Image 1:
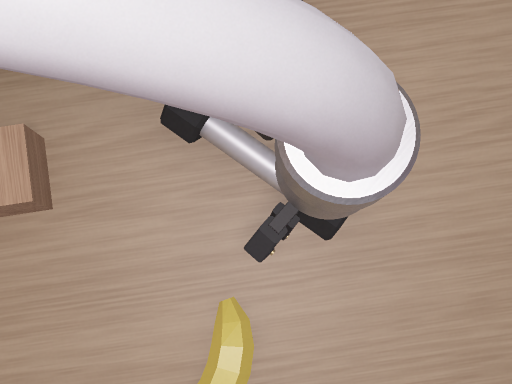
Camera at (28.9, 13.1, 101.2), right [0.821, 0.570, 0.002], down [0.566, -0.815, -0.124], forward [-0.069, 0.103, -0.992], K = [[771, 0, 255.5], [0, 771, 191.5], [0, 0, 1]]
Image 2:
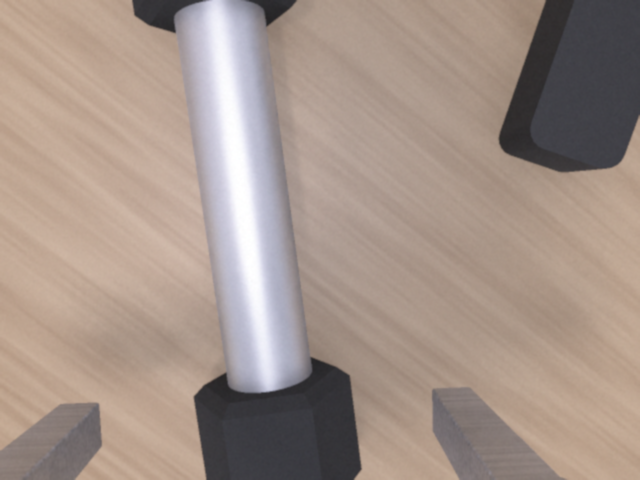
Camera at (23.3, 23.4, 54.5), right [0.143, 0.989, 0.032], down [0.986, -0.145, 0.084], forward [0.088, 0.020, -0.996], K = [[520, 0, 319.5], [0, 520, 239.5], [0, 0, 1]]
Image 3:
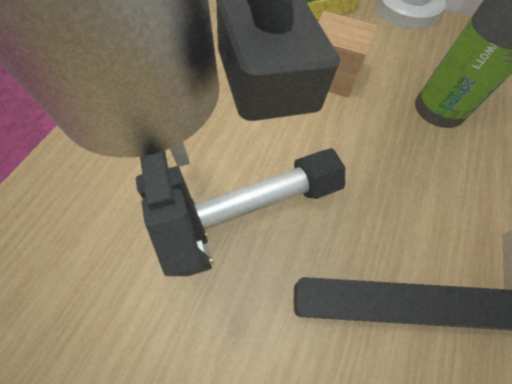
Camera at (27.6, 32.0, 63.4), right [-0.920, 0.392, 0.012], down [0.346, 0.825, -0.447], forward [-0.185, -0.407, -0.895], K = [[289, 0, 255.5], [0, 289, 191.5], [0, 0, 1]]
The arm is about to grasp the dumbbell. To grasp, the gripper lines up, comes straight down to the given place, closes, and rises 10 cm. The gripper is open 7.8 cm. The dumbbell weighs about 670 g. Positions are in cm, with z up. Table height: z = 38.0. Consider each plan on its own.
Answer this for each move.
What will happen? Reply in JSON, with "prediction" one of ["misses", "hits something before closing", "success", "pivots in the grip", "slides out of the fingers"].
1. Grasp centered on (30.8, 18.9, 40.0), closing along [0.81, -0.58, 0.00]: {"prediction": "hits something before closing"}
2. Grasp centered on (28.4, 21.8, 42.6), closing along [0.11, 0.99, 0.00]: {"prediction": "misses"}
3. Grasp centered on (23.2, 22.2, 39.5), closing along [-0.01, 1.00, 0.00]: {"prediction": "success"}
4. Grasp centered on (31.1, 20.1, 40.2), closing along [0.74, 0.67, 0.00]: {"prediction": "slides out of the fingers"}
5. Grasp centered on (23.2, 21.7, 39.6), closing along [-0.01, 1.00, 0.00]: {"prediction": "success"}
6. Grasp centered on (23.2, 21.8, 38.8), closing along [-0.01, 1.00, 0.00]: {"prediction": "success"}
